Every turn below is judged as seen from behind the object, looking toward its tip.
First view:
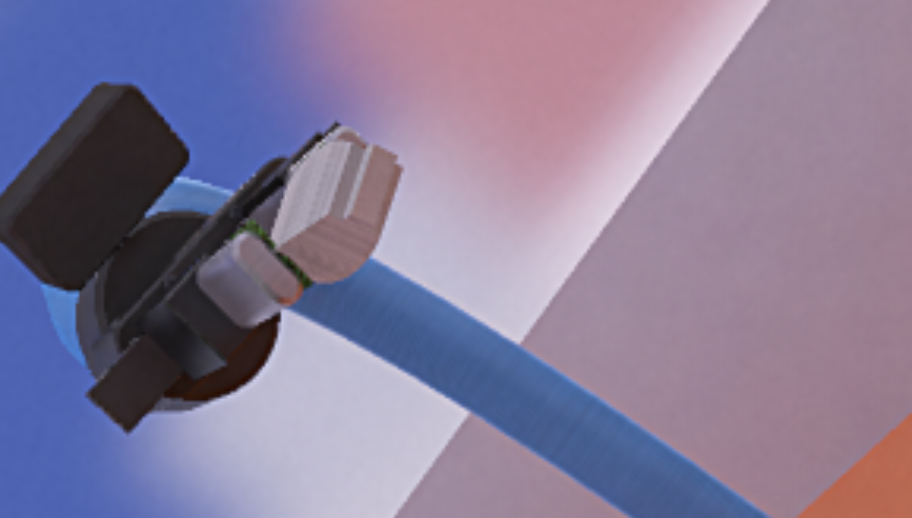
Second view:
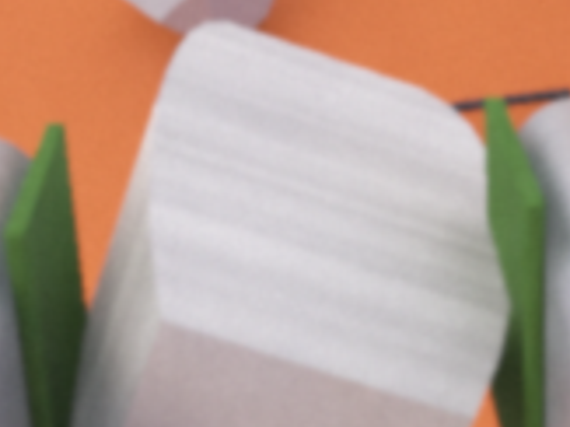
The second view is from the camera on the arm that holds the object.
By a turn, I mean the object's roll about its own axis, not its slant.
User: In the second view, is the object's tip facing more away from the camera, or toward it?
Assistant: Away
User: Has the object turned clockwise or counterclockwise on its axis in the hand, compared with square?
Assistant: Clockwise
